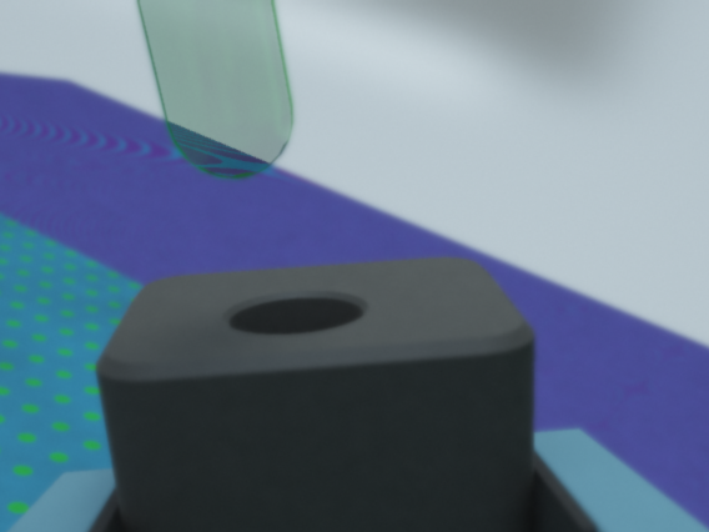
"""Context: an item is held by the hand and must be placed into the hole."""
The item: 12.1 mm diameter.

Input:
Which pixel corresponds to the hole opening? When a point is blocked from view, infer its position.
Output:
(295, 311)

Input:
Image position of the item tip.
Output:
(243, 175)

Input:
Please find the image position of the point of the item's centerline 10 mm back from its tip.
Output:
(220, 69)

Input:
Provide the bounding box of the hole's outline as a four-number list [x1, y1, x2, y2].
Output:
[228, 292, 362, 332]

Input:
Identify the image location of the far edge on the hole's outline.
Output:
(292, 293)

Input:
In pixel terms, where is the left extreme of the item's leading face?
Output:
(231, 178)

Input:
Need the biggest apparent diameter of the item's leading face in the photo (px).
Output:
25

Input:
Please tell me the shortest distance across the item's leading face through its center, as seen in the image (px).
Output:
5

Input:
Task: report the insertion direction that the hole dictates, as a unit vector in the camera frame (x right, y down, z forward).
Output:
[0.05, 0.93, 0.36]

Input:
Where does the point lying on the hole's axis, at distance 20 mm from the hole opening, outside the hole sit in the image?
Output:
(277, 105)

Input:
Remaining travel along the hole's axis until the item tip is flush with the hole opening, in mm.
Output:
13.5 mm

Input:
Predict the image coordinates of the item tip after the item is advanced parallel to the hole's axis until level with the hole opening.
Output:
(257, 309)

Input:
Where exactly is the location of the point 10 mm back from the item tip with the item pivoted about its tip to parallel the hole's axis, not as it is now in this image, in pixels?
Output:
(232, 67)

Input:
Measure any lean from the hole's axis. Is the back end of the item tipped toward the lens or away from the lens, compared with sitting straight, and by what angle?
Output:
Toward the lens, 3.0°

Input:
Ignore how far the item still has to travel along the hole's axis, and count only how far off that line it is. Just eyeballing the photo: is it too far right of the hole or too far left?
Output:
It's too far left.

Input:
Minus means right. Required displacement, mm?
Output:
-3.9 mm

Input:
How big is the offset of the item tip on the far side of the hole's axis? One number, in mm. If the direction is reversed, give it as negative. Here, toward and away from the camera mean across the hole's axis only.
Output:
1.9
